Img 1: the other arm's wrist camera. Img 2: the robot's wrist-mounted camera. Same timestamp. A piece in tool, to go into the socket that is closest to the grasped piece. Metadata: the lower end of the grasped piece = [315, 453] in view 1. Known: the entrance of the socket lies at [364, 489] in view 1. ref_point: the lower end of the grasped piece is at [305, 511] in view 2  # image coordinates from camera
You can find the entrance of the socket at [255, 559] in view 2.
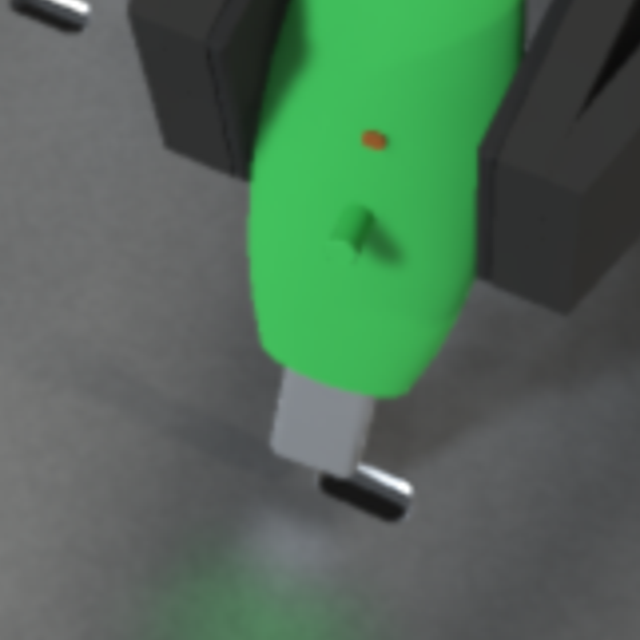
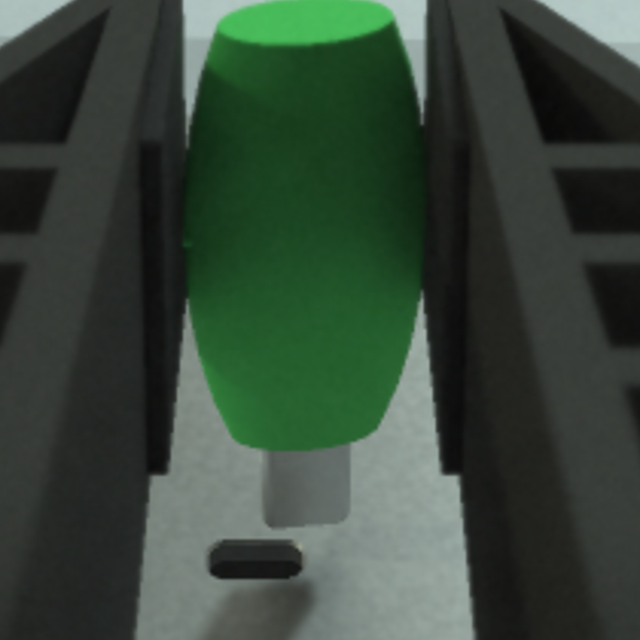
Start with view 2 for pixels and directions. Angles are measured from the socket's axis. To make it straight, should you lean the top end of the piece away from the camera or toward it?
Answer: away
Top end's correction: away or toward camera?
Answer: away
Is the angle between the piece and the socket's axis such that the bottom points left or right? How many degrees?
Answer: left, 1°
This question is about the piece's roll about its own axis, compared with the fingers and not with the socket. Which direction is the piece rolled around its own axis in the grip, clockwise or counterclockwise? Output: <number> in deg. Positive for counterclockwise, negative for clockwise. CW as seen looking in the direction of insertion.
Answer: 6
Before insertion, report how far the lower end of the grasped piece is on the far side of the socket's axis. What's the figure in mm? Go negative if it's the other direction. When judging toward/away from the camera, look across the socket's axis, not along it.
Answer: 1.0
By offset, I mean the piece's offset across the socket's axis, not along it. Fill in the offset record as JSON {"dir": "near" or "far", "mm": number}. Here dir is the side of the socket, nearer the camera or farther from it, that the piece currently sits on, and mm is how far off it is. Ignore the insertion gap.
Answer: {"dir": "far", "mm": 1.0}
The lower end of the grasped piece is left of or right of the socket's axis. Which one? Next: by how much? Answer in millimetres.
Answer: right, 3.1 mm
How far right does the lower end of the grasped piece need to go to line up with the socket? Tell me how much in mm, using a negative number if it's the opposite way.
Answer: -3.1
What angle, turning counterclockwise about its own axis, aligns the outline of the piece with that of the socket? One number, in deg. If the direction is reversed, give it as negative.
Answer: -6
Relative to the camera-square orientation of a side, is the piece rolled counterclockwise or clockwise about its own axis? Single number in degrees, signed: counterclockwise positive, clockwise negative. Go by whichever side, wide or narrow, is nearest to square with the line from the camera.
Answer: 6
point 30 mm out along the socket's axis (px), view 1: [445, 164]
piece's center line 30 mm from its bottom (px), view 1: [395, 86]
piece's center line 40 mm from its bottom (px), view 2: [305, 30]
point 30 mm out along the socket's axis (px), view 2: [237, 201]
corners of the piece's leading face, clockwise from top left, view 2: [259, 500], [347, 492], [351, 523], [262, 530]
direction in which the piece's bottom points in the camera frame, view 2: [0.00, 0.71, 0.70]
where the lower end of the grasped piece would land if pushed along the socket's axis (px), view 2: [306, 543]
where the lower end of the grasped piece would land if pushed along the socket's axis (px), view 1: [309, 481]
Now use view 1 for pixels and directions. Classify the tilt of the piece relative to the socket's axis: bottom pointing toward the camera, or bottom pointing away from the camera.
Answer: toward
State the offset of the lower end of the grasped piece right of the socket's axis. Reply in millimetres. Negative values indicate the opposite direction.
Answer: -3.3
